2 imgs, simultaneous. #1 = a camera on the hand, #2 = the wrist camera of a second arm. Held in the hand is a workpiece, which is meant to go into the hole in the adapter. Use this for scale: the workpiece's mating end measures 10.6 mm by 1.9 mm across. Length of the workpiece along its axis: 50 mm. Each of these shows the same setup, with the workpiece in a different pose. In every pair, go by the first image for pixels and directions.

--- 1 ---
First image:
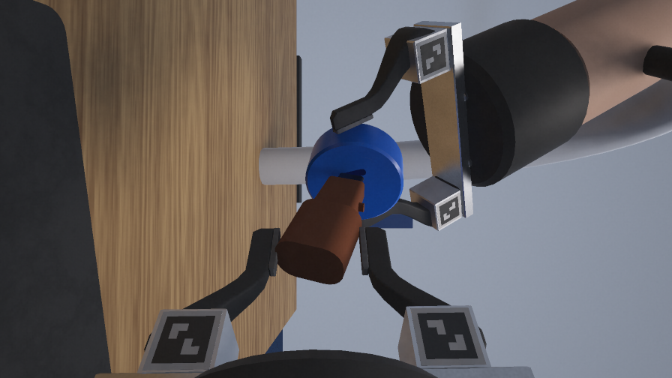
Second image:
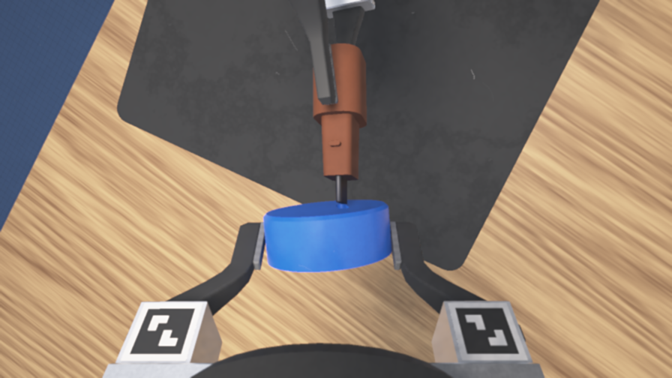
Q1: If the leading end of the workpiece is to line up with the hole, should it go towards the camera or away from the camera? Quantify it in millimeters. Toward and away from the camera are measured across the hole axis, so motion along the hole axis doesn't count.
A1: 0.0 mm
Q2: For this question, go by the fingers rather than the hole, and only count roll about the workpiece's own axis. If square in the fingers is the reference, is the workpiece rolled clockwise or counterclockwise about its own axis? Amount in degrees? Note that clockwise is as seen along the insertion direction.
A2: Counterclockwise, 1°
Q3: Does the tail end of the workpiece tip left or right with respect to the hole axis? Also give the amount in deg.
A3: Left, 11°
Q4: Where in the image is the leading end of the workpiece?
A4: [351, 176]
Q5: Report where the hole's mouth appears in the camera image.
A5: [352, 174]
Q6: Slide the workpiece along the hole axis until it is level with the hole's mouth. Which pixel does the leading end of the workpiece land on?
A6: [352, 174]

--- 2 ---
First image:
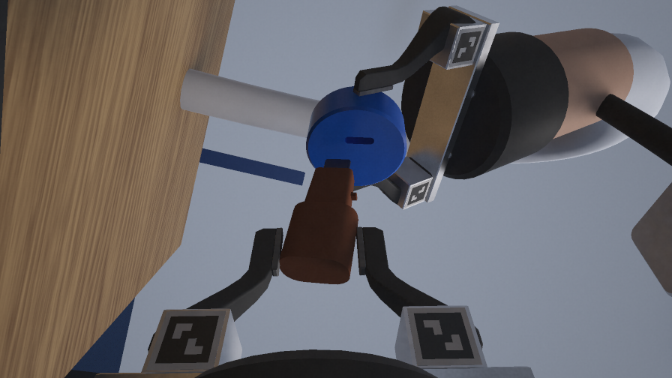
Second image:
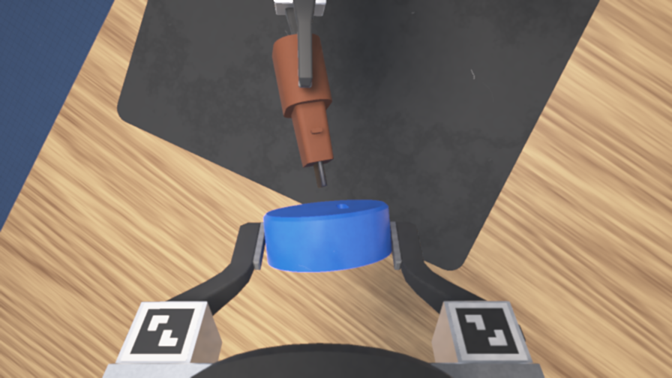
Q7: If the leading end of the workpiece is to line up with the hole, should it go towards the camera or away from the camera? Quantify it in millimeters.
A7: Towards, 5.6 mm
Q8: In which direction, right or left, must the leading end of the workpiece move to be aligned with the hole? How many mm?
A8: Right, 8.2 mm
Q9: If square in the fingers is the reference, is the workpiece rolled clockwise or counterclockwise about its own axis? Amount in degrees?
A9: Counterclockwise, 8°
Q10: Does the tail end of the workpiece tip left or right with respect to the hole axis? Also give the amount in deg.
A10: Left, 6°
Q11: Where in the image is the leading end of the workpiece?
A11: [338, 160]
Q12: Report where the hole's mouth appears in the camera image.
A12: [359, 140]
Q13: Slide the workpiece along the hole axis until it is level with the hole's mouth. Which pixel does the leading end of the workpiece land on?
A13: [339, 150]

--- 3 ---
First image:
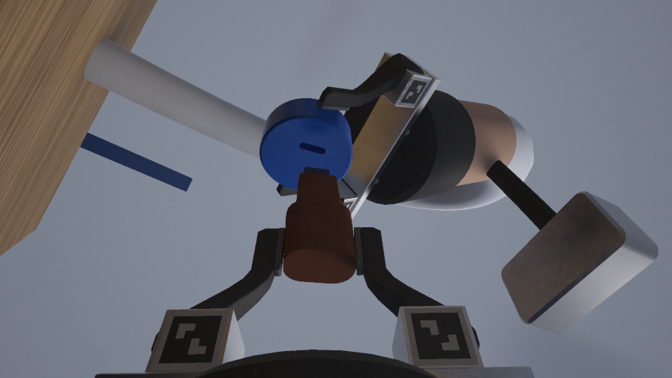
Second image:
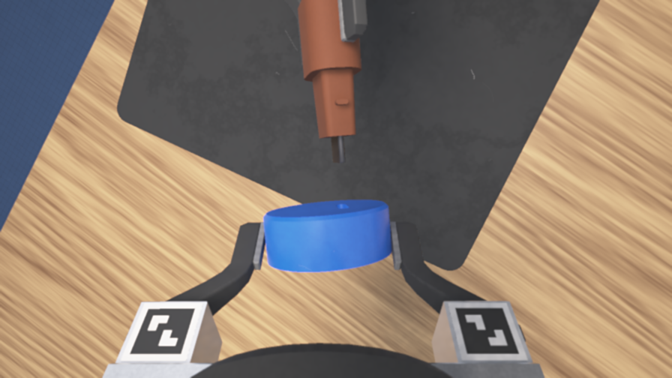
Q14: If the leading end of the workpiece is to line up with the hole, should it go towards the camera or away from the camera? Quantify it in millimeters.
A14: Towards, 0.6 mm
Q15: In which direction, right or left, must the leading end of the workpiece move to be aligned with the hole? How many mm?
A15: Left, 2.0 mm
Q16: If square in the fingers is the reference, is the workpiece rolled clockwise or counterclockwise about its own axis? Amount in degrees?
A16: Clockwise, 11°
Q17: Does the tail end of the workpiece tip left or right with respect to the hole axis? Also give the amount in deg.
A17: Right, 2°
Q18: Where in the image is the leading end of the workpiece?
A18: [316, 169]
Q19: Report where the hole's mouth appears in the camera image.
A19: [312, 148]
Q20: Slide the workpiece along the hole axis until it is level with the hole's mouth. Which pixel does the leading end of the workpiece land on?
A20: [317, 149]
